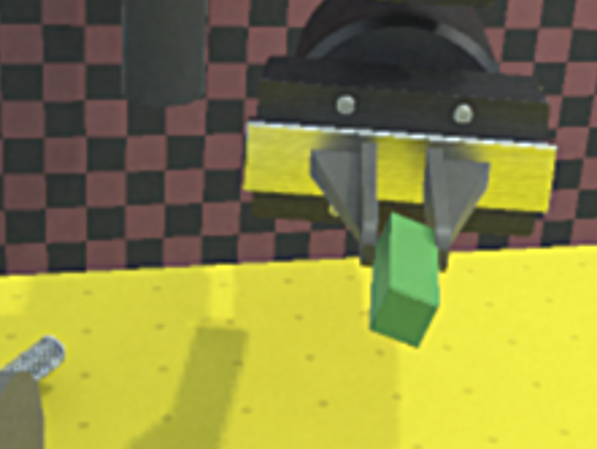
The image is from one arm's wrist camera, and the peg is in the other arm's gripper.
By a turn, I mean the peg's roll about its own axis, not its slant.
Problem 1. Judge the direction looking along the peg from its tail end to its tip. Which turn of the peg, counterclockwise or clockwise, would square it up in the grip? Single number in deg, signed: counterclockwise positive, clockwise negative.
-18
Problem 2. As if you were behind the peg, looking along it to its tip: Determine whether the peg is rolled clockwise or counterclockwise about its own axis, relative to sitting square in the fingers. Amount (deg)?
18° counterclockwise
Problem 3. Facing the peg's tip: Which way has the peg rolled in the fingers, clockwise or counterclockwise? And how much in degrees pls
18° clockwise
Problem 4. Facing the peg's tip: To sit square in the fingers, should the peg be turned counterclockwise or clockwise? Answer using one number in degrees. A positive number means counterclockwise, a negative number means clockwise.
+18
